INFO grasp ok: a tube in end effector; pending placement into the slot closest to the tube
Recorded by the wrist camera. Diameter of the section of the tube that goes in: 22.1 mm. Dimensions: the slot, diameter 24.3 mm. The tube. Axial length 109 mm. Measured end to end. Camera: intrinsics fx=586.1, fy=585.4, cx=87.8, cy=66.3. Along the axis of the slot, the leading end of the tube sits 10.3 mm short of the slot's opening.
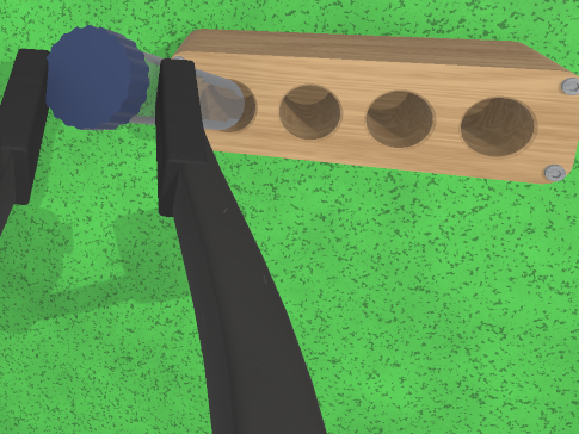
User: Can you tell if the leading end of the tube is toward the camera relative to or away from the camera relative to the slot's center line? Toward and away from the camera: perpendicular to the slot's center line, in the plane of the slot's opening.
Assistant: Toward
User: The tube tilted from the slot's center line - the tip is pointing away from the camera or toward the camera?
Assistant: Away
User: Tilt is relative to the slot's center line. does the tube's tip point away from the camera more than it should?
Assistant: yes
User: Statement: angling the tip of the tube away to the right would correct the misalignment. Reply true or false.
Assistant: false
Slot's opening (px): [226, 107]
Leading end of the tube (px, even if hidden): [219, 103]
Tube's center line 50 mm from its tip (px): [172, 94]
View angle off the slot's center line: 19°
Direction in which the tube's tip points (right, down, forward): [0.51, 0.12, 0.85]
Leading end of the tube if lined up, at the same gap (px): [224, 114]
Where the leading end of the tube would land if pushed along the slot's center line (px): [221, 96]
